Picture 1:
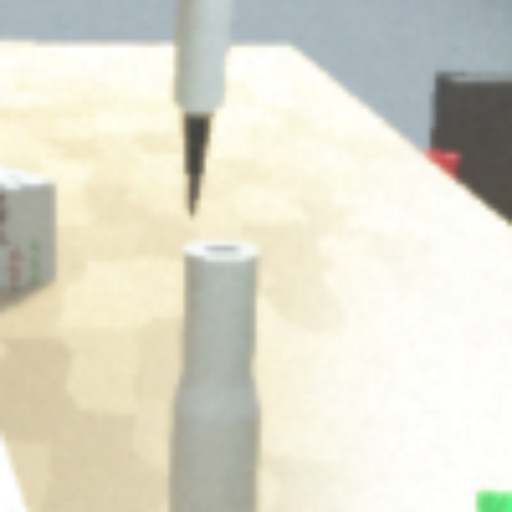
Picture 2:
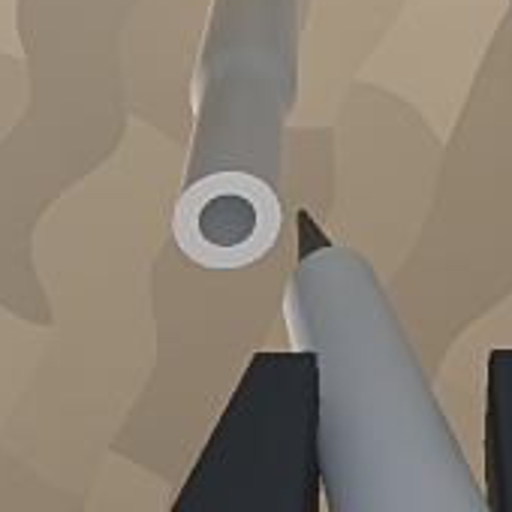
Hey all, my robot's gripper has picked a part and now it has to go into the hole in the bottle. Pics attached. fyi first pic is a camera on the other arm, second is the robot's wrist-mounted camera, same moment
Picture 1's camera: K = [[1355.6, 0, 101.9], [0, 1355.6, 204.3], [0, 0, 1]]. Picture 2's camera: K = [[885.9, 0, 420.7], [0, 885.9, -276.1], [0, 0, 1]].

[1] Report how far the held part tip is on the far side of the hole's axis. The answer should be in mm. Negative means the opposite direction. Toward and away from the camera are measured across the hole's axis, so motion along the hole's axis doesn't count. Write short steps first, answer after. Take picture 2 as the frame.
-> Picture 2: tip at (301, 213), hole at (227, 220)
Picture 1: tip at (191, 216), hole at (222, 249)
Let g be the gap along the axis, d the offset away from picture 2's camera, and s the offset to the right in picture 2
s ≈ 9.6 mm
In picture 2 it looks -1.1 mm out along the axis: 0.6 g + 0.8 d - 0.05 s = -1.1
In picture 1 it looks 5.9 mm out along the axis: 0.97 g + 0.22 d - 0.1 s = 5.9
Solving: g = 8.7 mm, d = -7.3 mm
So: -7.3
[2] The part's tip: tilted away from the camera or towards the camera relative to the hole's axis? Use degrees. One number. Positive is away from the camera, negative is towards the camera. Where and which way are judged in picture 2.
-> 19
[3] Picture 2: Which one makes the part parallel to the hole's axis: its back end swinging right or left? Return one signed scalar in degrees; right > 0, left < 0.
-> -6
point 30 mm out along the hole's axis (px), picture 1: (227, 95)
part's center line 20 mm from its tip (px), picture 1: (197, 121)
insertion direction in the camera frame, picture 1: [-0.02, 0.98, 0.21]
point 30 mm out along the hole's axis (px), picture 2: (200, 422)
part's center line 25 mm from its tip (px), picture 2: (332, 300)
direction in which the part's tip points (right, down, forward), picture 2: [-0.25, 0.18, 0.95]
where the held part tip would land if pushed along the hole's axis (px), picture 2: (302, 170)
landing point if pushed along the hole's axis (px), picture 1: (190, 262)
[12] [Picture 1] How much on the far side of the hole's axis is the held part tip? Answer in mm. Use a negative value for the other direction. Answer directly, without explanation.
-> -10.6
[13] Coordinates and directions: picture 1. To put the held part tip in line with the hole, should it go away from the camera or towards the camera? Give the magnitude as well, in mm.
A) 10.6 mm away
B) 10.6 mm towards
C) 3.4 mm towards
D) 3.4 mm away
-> A
